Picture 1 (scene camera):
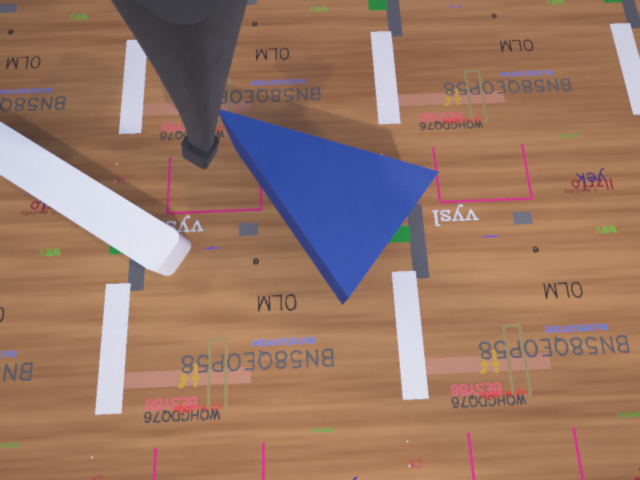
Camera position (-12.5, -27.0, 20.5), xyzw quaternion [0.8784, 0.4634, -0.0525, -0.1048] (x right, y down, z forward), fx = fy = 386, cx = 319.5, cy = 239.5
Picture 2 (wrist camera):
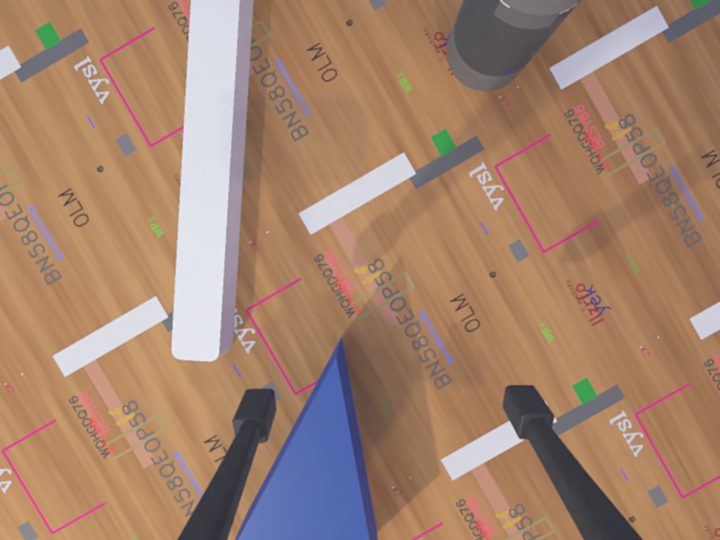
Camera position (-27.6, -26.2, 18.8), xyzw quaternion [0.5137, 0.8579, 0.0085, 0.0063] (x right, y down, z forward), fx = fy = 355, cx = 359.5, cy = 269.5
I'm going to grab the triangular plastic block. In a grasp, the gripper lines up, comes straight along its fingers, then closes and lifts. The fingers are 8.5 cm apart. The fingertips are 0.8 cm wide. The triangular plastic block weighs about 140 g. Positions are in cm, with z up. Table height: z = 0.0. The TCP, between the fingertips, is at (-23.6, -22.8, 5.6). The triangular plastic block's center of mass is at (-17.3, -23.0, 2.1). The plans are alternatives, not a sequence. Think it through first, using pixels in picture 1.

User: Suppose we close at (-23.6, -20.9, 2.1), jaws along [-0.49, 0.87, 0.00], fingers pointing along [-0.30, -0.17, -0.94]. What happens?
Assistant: Open fingertips: (259, 156) and (332, 32)
Their height above the table: 2.1 cm
Way in: a finger hits the triangular plastic block at (267, 165).
Answer: A finger hits the triangular plastic block on the way in.

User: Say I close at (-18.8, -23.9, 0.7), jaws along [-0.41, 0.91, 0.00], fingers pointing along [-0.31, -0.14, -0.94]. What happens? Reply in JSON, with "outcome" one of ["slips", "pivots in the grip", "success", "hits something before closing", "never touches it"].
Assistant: Open fingertips: (257, 265) and (341, 138)
Their height above the table: 0.7 cm
Way in: clear.
The fingers overlap it by 3.9 cm from their tips.
Width at the pads: 4.1 cm
Once gripped, the pads press on it about 20° from head-on.
Weight: about 140 g
Center of mass: (331, 204)
The pads can hold that.
Answer: {"outcome": "success"}
